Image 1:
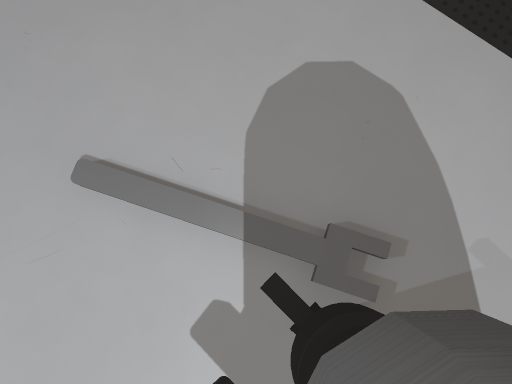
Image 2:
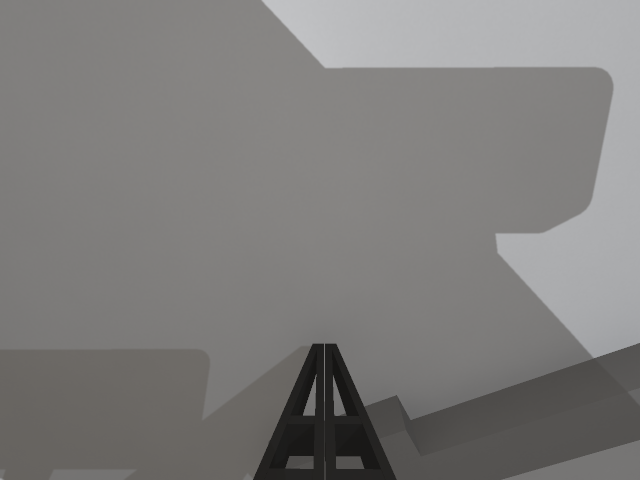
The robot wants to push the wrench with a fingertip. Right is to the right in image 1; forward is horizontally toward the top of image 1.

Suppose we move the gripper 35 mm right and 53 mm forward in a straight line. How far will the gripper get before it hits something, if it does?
About 25 mm
